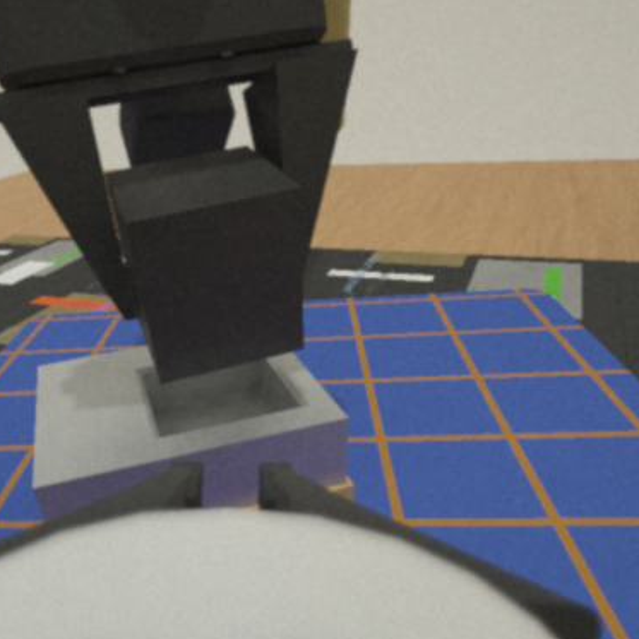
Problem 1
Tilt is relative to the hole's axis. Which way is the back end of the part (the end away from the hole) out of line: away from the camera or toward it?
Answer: Toward it
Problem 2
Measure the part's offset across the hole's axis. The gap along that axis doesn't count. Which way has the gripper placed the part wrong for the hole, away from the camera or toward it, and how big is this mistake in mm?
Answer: Away from the camera, 6.0 mm.
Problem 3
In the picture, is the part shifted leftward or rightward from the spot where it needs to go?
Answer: It's shifted rightward.
